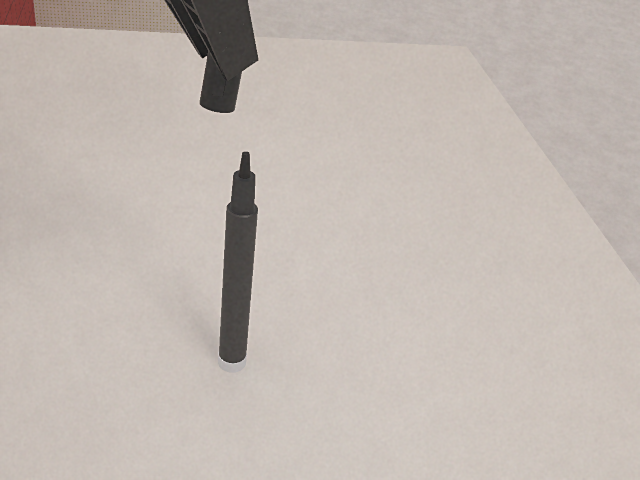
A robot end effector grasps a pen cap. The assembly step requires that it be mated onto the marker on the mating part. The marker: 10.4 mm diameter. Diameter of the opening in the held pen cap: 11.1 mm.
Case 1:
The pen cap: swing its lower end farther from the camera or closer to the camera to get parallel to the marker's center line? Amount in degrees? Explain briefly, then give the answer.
Lower end at (216, 106)
10 mm back along its center line: (221, 82)
If it were straight, that would be at (217, 83)
The difference has a component of 2.0 px farther from the camera
At about 1.14 px/mm, that's 2.0 / 1.14 = 1.8 mm
Its top leans asin(1.8 / 10) = 10° that way, so its lower end points closer to the camera
=> Farther, 10°
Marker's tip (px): (245, 153)
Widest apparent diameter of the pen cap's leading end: 36 px
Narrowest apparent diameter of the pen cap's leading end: 11 px
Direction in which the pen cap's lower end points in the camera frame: [-0.23, 0.88, 0.43]
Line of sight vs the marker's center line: 59°
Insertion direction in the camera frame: [-0.11, 0.80, 0.59]

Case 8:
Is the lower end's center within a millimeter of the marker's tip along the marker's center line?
No
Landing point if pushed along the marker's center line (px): (215, 150)
